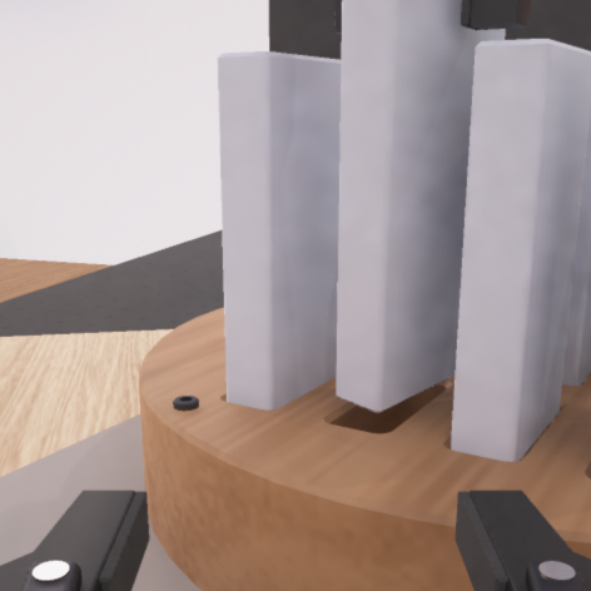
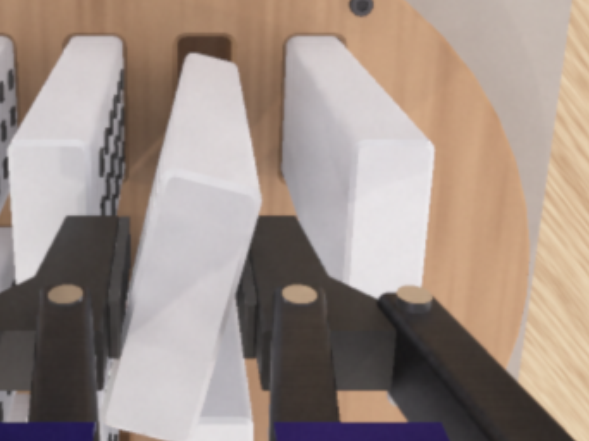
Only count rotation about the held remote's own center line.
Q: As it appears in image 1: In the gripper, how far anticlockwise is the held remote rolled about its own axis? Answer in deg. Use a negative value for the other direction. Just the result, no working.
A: -14.1

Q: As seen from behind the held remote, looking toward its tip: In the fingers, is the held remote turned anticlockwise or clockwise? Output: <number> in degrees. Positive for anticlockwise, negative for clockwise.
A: -14.1

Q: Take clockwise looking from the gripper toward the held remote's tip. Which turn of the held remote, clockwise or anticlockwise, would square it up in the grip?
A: Anticlockwise

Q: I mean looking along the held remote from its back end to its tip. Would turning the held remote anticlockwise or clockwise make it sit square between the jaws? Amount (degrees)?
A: 14.1 degrees anticlockwise
